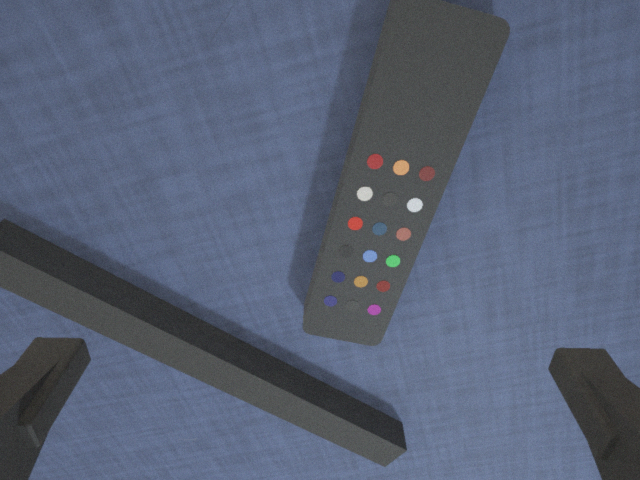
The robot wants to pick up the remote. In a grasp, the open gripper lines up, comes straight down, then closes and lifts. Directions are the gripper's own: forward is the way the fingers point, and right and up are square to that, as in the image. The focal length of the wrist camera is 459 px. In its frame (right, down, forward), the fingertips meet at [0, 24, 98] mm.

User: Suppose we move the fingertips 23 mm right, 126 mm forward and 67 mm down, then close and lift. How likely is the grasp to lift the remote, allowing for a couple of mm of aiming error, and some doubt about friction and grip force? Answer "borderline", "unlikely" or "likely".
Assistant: likely

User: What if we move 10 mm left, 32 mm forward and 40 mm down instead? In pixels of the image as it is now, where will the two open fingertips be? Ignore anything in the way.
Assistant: [133, 369] and [444, 376]

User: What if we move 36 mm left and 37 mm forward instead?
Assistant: [18, 253] and [367, 259]

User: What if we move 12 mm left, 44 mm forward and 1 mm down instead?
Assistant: [115, 244] and [448, 250]
